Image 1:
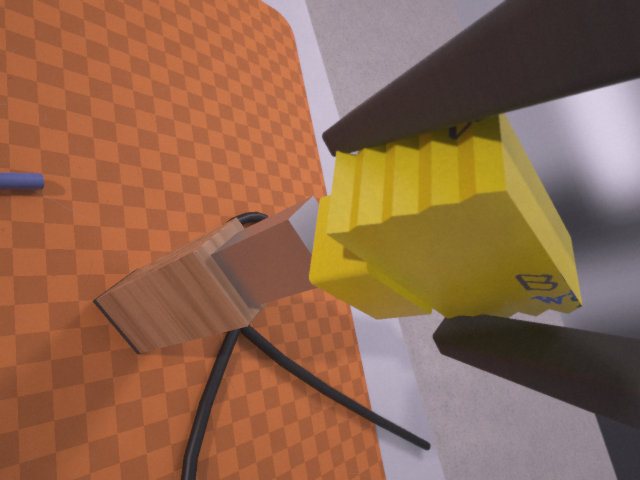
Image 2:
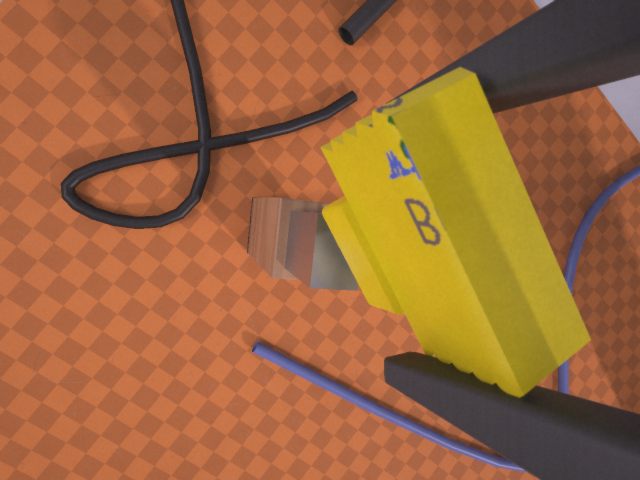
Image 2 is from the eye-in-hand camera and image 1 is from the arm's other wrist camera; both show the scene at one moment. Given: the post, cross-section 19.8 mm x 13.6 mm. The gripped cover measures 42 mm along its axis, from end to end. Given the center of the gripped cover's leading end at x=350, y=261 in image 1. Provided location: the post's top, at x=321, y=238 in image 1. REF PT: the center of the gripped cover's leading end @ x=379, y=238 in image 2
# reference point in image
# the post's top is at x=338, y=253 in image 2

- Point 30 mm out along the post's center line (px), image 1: x=423, y=198
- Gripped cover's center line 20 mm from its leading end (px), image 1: x=429, y=244
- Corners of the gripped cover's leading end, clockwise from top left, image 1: x=319, y=195, x=382, y=244, x=378, y=321, x=307, y=282
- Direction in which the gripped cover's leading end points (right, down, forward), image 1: [-0.77, 0.20, 0.60]
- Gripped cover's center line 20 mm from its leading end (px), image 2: x=422, y=238
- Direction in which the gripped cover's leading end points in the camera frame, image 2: [-0.30, 0.00, 0.95]
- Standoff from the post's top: 9.5 mm
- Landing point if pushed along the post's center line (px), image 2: x=365, y=235
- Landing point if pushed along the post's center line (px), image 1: x=320, y=270
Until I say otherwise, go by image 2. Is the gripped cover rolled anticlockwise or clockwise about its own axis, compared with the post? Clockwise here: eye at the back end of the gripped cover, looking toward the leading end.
Anticlockwise
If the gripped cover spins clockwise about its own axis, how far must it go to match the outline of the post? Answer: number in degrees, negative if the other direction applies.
+34
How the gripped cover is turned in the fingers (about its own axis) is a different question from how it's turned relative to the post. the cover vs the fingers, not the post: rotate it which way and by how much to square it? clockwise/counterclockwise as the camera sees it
clockwise, 29°
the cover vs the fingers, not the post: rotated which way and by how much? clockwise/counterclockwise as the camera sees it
counterclockwise, 29°
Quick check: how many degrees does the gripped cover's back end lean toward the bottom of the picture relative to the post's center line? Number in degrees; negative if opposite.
-6
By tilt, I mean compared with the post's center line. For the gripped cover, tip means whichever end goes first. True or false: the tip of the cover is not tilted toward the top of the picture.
True
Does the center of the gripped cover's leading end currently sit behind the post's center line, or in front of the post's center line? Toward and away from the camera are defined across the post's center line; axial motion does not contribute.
Behind
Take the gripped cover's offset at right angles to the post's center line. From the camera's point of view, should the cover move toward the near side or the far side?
Toward the near side.
